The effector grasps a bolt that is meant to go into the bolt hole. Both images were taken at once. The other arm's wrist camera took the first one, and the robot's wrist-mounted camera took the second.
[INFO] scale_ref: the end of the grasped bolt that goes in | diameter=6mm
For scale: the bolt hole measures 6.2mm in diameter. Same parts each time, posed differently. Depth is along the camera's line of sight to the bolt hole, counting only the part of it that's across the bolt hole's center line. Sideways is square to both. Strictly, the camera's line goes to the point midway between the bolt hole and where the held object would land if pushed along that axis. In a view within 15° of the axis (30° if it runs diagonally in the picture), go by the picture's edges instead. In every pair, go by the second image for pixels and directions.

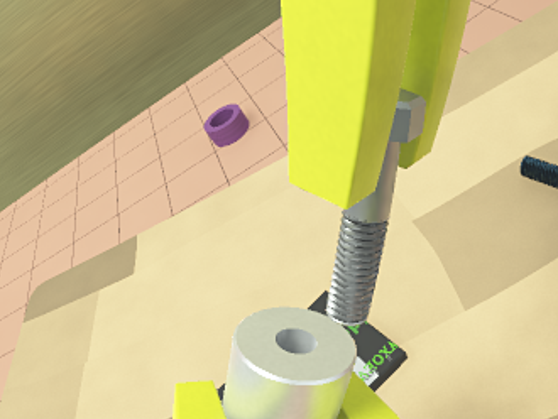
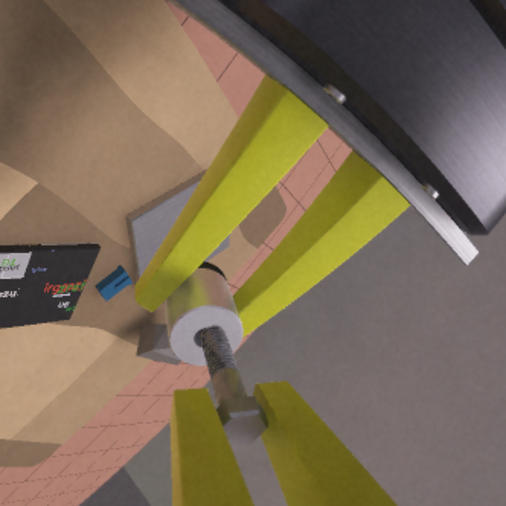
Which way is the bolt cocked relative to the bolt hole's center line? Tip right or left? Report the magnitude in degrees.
3 degrees left

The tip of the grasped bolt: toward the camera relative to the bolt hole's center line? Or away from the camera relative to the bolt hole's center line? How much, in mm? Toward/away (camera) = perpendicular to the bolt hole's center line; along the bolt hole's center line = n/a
6.4 mm toward

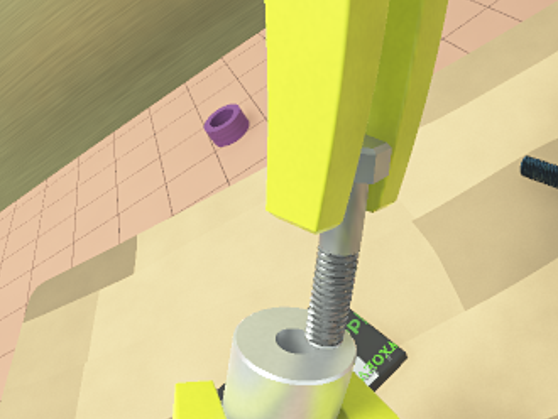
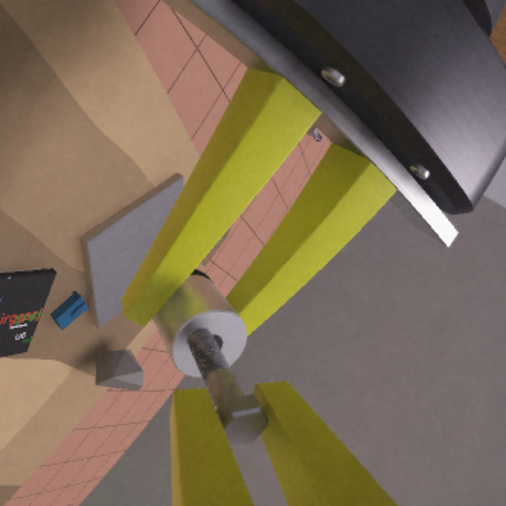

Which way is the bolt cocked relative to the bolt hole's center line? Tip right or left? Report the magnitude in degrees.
2 degrees right

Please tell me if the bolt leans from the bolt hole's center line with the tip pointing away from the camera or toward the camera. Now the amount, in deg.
2 degrees toward

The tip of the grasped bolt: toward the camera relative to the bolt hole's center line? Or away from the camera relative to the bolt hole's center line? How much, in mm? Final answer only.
4.0 mm toward
